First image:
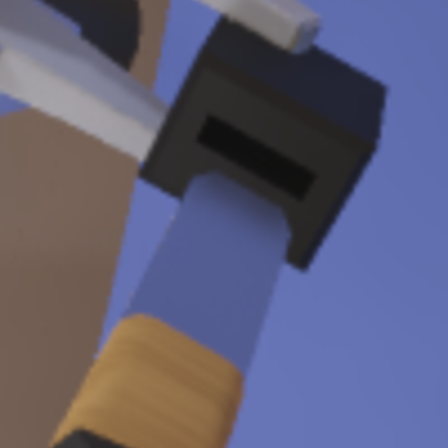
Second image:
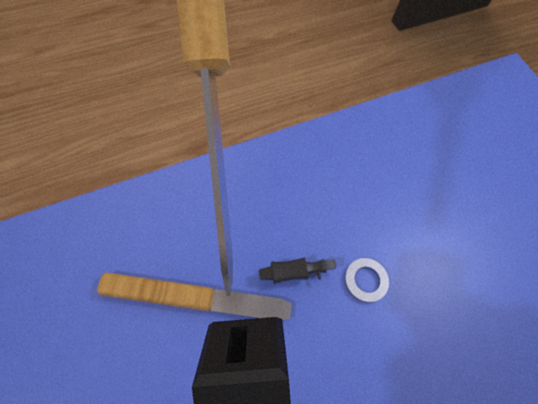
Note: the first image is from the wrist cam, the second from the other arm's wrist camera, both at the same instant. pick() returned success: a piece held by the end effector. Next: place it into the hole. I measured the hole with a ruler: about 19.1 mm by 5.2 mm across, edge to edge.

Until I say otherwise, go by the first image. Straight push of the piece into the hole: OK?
Yes. It's lined up and straight, so push it straight in.
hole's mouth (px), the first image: (256, 157)
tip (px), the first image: (246, 191)
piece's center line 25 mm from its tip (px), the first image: (220, 257)
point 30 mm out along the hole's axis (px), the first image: (227, 228)
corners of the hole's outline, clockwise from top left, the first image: (209, 112), (317, 174), (302, 202), (194, 141)
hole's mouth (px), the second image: (237, 342)
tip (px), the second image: (229, 288)
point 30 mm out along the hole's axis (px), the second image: (227, 240)
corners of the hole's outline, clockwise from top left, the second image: (231, 326), (247, 325), (245, 362), (225, 363)
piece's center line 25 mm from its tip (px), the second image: (221, 198)
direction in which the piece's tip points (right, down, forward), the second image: [0.07, 0.98, 0.18]
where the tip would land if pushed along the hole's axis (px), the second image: (235, 342)
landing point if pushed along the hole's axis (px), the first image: (261, 155)
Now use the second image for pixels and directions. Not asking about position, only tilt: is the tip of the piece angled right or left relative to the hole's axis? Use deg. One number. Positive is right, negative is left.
0
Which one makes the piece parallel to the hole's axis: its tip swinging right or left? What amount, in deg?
0 degrees
